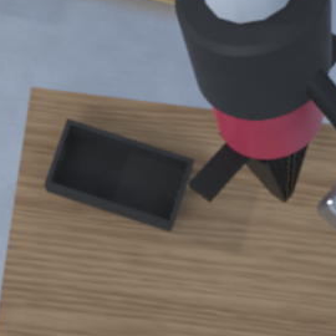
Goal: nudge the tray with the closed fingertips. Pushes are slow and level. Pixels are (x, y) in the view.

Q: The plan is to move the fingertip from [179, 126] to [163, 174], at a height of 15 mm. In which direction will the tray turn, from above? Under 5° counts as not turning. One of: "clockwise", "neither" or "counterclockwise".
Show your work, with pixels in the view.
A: In the view, it goes mostly down.
The center of mass is at [119, 177].
The push's line passes right of the center of mass.
Pushing down, right of the center of mass, turns it clockwise.
Answer: clockwise
